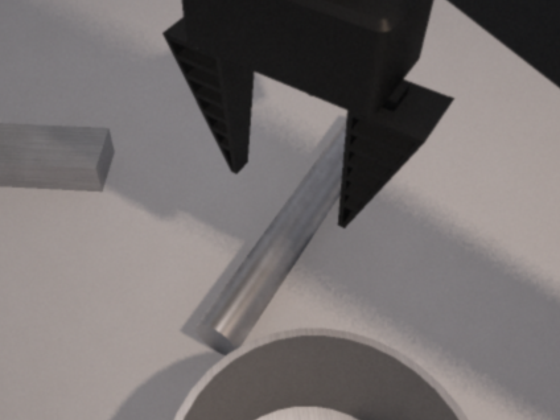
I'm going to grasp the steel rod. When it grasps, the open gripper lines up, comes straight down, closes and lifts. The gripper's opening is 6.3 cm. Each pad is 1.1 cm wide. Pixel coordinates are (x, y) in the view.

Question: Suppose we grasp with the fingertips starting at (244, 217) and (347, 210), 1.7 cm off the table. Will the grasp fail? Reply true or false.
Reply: true
